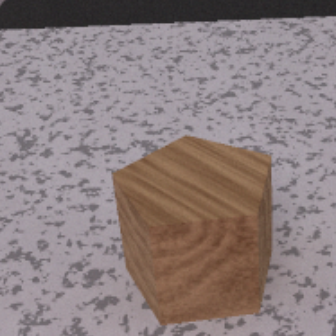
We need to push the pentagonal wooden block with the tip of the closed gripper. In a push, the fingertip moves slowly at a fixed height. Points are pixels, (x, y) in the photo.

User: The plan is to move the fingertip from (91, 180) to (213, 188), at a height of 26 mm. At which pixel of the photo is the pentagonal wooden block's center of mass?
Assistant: (198, 229)

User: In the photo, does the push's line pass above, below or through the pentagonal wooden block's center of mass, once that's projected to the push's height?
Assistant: Above it

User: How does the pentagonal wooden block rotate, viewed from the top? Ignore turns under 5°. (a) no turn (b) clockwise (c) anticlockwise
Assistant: b
